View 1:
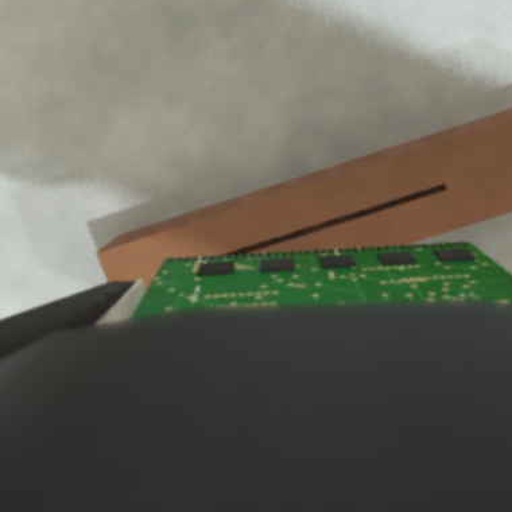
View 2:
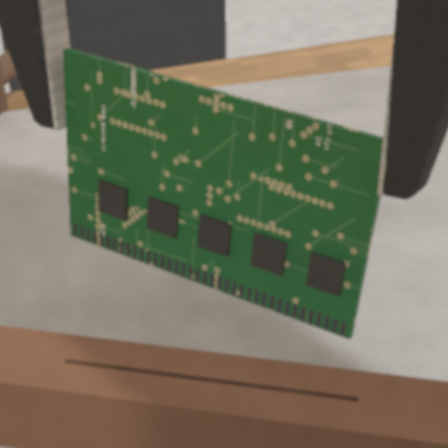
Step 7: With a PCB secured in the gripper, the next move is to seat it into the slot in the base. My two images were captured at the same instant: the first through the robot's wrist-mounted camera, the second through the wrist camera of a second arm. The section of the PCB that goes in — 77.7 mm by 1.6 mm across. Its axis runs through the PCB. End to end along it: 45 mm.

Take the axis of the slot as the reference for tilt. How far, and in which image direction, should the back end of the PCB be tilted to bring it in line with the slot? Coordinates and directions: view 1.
5° to the left
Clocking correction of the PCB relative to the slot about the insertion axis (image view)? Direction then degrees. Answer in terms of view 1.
CCW 16 deg
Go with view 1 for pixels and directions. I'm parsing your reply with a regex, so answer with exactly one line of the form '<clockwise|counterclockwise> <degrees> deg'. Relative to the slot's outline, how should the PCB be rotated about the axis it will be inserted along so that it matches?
counterclockwise 16 deg
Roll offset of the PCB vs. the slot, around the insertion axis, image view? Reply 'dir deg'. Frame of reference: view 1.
cw 16
